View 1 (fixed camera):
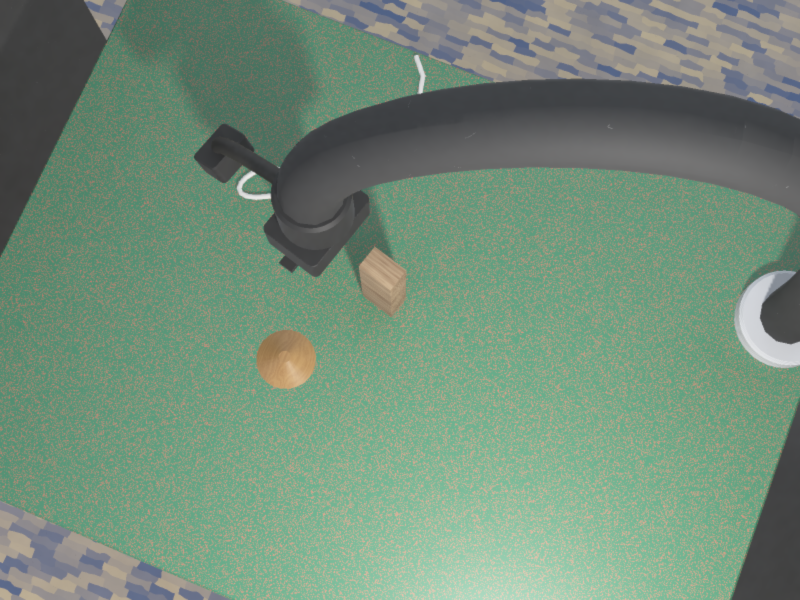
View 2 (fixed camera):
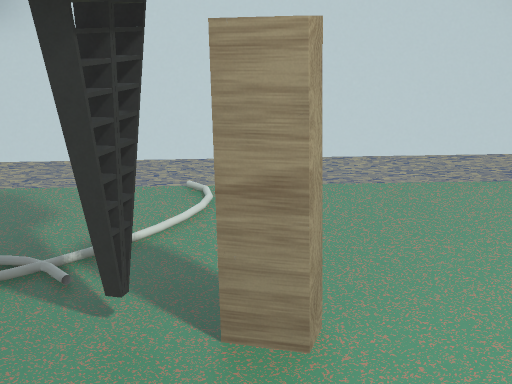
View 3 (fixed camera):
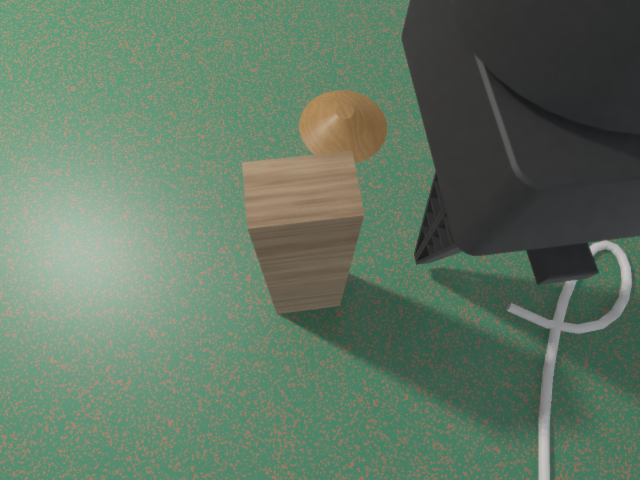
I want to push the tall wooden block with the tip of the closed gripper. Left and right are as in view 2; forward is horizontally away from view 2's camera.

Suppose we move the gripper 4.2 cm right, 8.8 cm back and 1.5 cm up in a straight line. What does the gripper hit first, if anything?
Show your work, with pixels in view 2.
Path of the gripper's tip: [117, 293] to [204, 368]
Height above the table: 1.3 cm to 2.8 cm
Nothing is in the way.
Answer: Nothing
